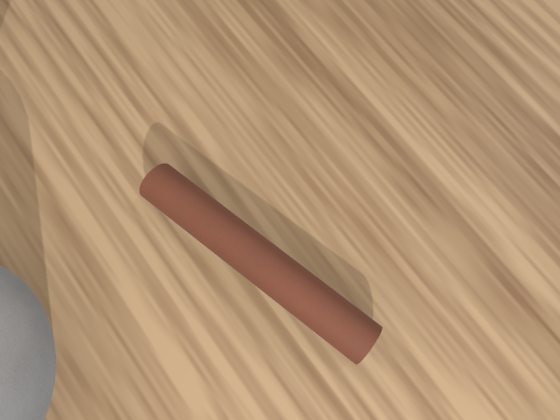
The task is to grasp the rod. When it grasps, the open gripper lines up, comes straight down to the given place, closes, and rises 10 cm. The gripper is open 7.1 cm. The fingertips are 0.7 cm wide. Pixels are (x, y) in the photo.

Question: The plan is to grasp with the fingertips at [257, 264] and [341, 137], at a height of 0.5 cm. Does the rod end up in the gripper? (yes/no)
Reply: no
